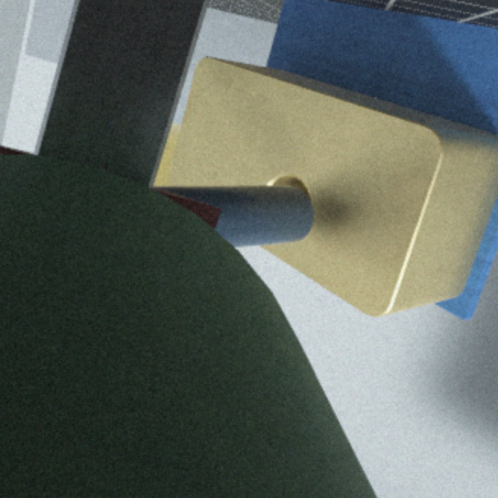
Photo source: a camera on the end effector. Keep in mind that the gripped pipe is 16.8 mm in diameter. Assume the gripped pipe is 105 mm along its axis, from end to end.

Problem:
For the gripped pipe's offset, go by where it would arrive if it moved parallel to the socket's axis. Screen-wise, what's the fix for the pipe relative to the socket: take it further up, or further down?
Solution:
Take it further up on the screen.
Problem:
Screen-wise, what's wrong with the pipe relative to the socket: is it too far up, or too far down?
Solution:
It's too far down on the screen.
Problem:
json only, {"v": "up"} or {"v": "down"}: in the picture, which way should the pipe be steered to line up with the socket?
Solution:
{"v": "up"}
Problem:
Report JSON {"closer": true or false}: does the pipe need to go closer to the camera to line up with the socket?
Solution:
{"closer": false}
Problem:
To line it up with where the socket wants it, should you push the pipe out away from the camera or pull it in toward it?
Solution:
Push out
